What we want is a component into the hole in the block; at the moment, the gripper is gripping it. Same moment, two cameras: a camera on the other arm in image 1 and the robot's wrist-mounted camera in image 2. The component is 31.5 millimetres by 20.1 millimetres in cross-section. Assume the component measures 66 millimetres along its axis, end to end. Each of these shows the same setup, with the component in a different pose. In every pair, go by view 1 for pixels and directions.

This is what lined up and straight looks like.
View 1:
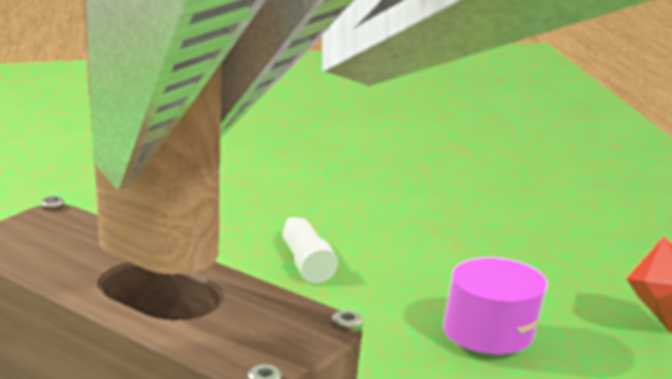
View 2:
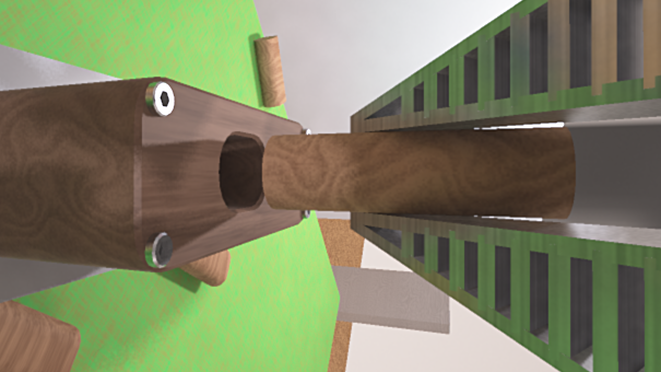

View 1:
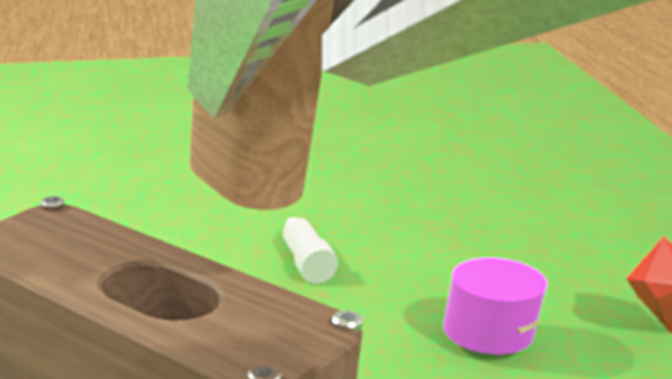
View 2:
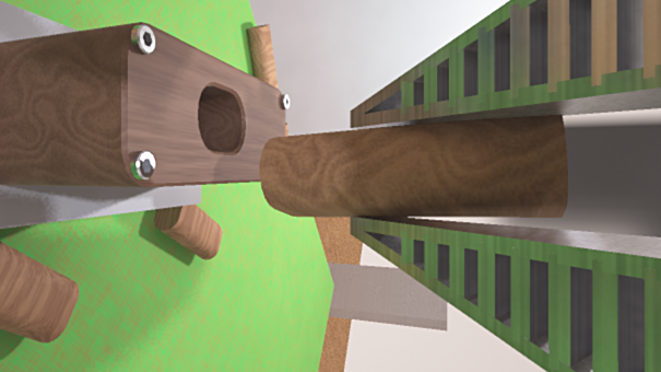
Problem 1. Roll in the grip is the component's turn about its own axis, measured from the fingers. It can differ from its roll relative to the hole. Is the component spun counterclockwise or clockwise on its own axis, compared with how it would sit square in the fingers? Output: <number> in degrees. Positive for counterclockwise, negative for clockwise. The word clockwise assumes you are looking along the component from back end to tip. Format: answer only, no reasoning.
-14.8

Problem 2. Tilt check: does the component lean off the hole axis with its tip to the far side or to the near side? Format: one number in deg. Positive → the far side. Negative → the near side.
6.9

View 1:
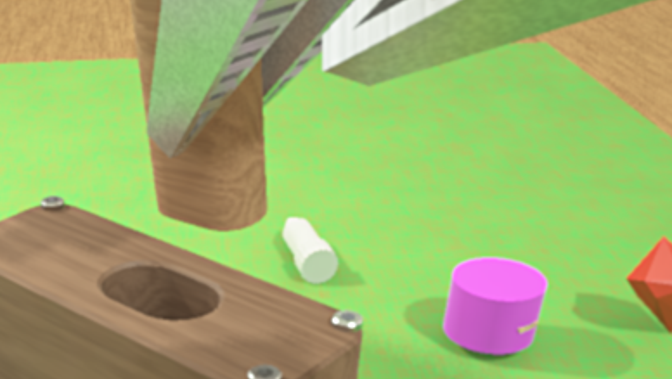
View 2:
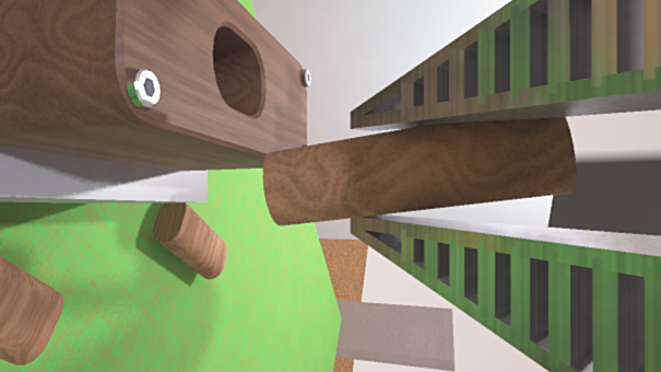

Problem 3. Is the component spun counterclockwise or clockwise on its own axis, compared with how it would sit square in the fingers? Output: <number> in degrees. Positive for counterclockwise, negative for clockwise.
-0.1

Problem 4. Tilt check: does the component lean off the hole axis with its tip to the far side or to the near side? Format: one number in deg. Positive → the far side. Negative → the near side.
4.6
